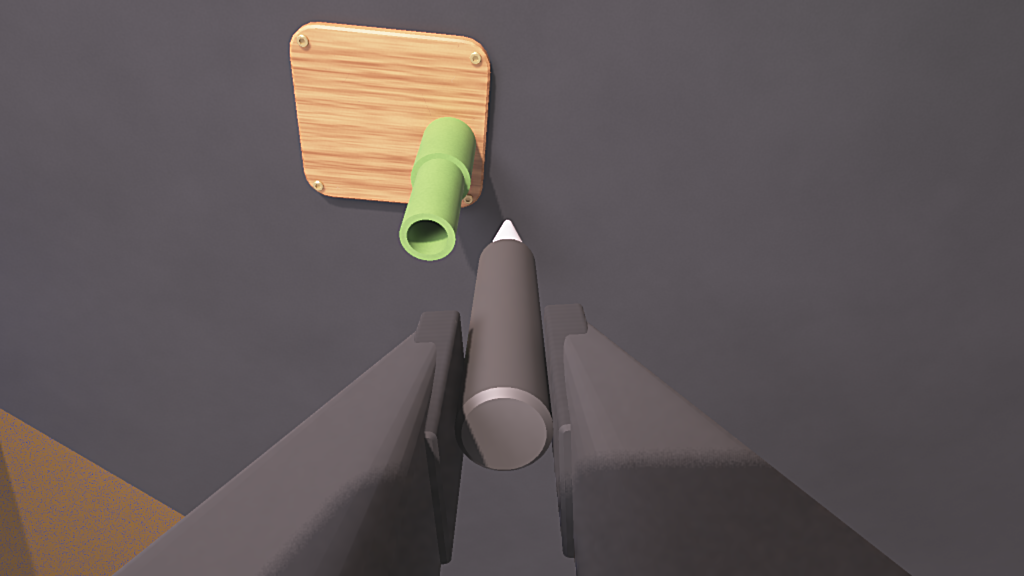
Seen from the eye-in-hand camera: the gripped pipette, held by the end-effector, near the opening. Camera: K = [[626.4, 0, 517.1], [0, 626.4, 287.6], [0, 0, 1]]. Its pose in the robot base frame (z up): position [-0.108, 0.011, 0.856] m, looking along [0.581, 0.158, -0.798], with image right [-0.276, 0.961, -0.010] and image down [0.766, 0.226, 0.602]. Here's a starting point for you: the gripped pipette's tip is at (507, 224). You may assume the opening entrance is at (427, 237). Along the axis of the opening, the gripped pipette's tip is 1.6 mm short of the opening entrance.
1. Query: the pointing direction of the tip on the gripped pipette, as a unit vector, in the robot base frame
[0.26, 0.06, -0.96]
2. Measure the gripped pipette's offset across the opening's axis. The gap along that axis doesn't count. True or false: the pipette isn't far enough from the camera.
True
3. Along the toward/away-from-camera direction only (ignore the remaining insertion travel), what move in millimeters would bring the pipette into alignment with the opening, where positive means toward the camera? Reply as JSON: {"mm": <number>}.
{"mm": -10}
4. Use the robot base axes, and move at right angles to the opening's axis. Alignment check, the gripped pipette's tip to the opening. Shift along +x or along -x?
+x
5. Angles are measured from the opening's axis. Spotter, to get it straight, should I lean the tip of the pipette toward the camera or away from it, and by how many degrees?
Toward the camera, 16°
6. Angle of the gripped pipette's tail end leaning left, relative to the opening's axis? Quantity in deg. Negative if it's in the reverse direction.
+1
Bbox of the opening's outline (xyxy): [406, 219, 448, 254]
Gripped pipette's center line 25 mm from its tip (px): (507, 250)
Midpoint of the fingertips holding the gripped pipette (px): (505, 359)
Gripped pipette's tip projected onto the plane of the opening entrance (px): (508, 221)
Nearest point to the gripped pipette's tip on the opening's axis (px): (426, 240)
